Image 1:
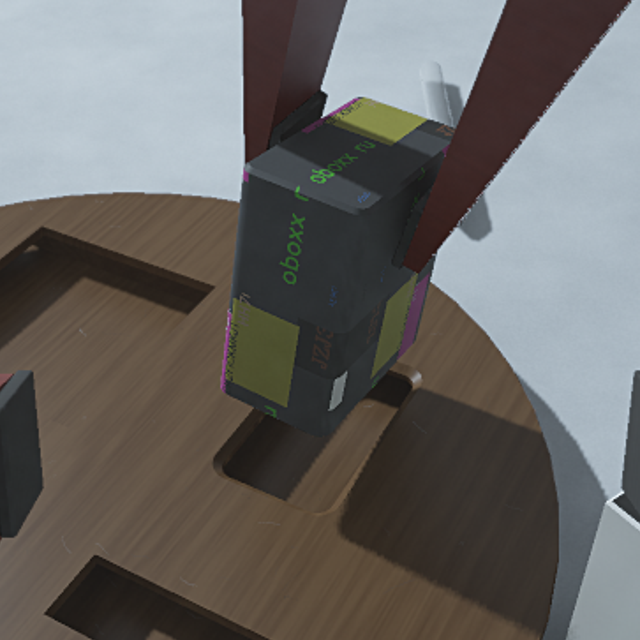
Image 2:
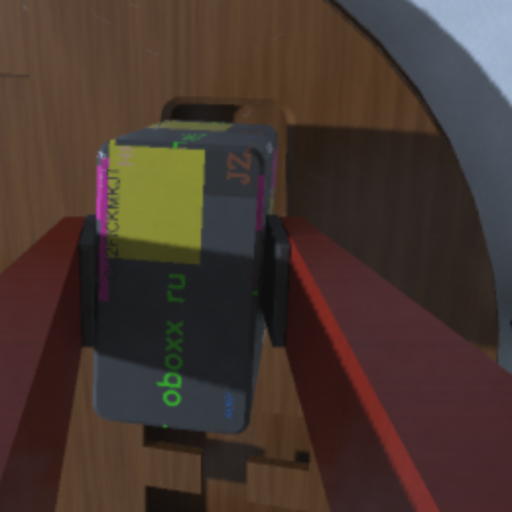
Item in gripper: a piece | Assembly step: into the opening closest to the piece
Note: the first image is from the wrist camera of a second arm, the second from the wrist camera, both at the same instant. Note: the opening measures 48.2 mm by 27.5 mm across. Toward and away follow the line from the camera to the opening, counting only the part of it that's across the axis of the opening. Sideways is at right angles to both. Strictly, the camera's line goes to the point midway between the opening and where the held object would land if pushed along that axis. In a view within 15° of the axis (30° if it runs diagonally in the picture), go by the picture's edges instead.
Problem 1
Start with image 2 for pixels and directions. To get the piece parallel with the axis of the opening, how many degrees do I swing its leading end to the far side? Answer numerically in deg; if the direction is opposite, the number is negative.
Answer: -11
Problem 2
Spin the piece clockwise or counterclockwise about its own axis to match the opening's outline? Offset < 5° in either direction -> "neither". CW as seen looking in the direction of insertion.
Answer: neither
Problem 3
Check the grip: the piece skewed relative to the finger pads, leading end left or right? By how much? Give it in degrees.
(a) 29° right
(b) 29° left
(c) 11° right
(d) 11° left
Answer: c
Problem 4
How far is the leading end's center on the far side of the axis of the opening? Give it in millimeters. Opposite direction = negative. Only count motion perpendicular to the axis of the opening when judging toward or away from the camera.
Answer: -1
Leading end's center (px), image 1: (322, 364)
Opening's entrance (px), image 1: (321, 419)
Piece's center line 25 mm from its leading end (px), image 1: (340, 267)
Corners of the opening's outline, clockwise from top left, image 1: (318, 339), (418, 375), (324, 513), (215, 466)
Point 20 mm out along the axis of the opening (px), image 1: (320, 355)
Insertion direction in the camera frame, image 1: [0.02, 0.73, 0.69]
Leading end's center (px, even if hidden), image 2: (212, 228)
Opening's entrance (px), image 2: (225, 205)
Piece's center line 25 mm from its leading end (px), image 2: (197, 253)
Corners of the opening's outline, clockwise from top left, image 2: (168, 104), (286, 108), (280, 301), (171, 291)
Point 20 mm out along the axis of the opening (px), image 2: (208, 234)
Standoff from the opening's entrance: 17 mm
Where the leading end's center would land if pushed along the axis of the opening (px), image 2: (227, 203)
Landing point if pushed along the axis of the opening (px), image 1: (323, 418)
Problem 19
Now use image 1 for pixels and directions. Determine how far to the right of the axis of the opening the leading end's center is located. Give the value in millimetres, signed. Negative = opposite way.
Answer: +1
